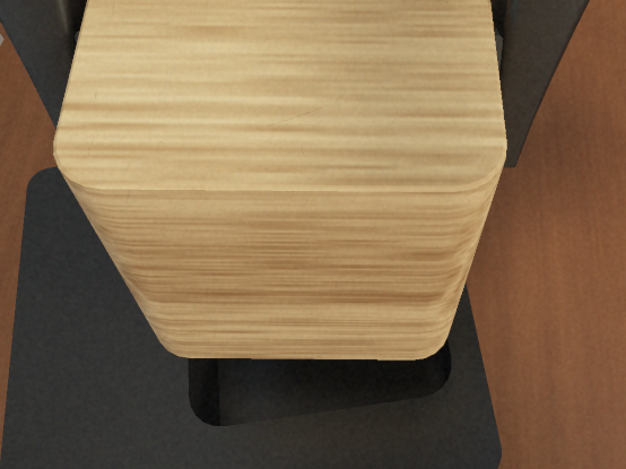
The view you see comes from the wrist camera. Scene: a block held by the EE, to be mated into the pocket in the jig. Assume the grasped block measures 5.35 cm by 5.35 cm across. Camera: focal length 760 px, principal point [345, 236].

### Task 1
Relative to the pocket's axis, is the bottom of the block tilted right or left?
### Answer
left

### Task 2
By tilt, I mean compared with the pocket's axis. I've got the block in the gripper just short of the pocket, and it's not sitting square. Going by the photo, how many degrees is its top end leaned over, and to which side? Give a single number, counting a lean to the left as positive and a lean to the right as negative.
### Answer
-6°

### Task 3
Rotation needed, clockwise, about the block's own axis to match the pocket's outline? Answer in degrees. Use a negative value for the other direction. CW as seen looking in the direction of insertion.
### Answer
-7

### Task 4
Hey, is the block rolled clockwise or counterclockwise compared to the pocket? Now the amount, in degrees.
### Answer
7° clockwise

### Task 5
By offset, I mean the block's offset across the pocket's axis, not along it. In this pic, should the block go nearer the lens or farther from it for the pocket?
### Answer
Nearer

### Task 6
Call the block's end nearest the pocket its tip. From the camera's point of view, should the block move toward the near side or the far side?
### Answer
Toward the near side.

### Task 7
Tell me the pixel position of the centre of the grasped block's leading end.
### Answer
[306, 229]

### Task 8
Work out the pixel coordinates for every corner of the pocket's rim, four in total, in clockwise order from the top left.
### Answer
[184, 201], [413, 166], [458, 392], [189, 431]

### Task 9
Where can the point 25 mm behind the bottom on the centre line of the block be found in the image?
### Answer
[300, 155]

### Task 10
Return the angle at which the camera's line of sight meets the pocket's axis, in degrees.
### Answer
26

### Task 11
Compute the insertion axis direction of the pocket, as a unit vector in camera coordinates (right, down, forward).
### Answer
[0.10, 0.47, 0.88]

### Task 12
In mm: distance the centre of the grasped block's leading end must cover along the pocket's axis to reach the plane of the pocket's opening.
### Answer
19.8 mm

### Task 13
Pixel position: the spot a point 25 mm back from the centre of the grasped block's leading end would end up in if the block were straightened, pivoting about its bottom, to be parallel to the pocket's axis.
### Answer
[284, 158]

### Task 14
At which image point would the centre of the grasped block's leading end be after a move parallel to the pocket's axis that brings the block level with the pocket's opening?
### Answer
[319, 272]
